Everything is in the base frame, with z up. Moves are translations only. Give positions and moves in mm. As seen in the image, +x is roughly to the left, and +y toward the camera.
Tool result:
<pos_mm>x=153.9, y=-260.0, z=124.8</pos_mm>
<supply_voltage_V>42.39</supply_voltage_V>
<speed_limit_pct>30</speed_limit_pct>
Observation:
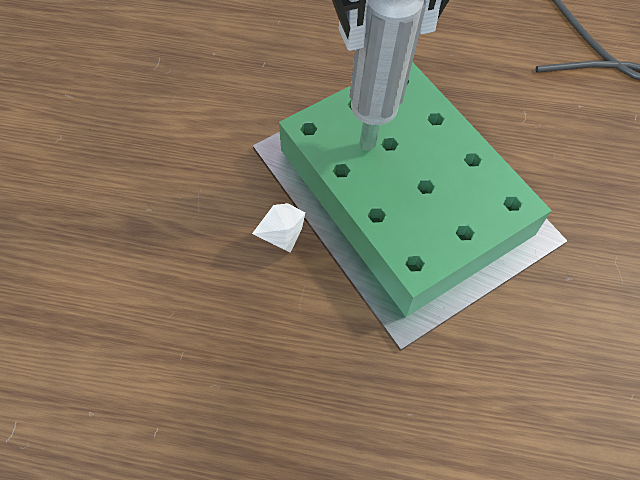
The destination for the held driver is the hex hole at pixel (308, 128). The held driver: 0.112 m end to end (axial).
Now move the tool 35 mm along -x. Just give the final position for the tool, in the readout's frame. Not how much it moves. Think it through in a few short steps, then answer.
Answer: Now at x=153.9, y=-260.0, z=124.8
Move by x=-35.0, y=0.0, z=0.0
x: 153.9 - 35.0 = 118.9
y: -260.0 + 0.0 = -260.0
z: 124.8 + 0.0 = 124.8
=> x=118.9, y=-260.0, z=124.8
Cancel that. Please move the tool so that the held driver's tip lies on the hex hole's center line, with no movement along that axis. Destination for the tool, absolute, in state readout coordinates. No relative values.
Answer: x=188.9, y=-271.9, z=124.8
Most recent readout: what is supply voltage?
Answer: 42.39 V
